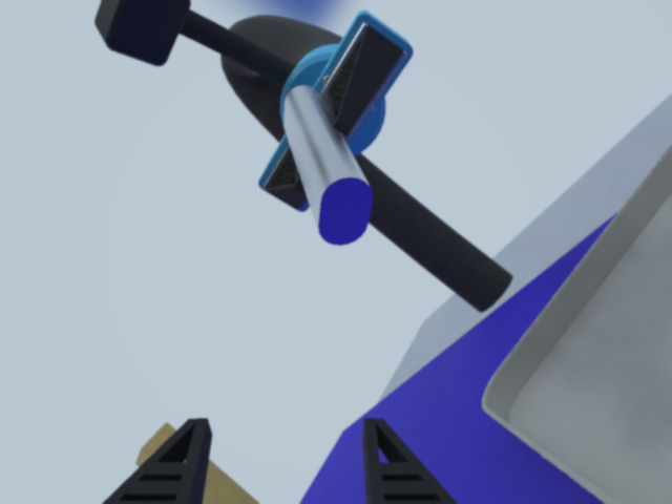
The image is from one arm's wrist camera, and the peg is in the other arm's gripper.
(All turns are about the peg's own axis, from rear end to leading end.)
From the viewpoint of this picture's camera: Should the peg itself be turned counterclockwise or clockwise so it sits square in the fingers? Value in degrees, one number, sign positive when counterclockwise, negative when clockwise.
-27

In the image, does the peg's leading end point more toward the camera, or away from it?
Toward
